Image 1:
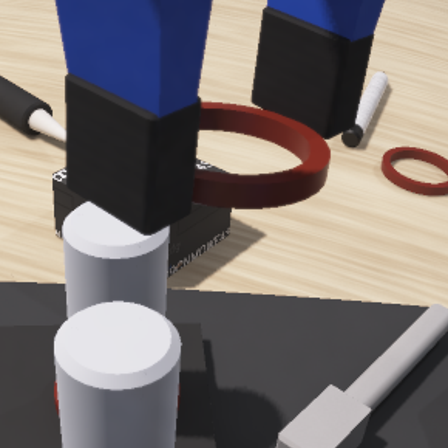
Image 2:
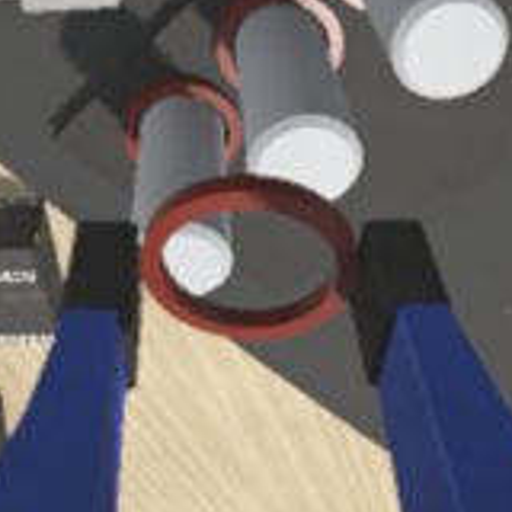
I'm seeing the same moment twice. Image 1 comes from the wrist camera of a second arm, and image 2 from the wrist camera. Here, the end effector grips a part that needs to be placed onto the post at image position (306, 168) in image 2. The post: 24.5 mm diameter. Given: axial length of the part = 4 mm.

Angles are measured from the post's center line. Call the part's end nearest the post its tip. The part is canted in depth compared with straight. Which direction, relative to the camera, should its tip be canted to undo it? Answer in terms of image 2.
Away from the camera
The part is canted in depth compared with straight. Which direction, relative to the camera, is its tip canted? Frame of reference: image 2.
Toward the camera
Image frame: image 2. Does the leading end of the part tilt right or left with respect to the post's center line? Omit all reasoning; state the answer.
right
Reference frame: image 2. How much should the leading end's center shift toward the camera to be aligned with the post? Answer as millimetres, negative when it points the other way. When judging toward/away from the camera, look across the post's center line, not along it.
-12.7
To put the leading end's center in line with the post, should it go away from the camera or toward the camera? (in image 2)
away
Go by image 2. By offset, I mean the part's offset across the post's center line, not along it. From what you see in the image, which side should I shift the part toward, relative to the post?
The right
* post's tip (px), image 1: (117, 336)
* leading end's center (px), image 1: (223, 162)
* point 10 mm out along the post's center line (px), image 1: (117, 295)
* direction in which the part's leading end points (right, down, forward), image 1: [-0.07, 0.75, 0.66]
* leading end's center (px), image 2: (249, 254)
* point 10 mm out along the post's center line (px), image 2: (312, 198)
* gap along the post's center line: 36.3 mm
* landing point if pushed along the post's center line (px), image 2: (238, 128)
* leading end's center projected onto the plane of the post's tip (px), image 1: (208, 325)
